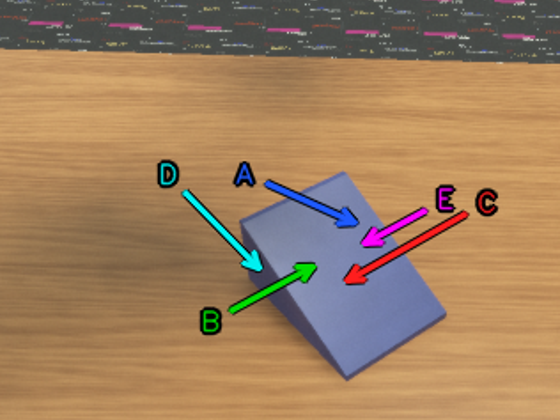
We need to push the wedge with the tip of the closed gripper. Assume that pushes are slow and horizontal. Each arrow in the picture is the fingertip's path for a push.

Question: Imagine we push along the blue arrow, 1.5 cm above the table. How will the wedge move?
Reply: It slides, and turns clockwise by about 40° (seen from above).
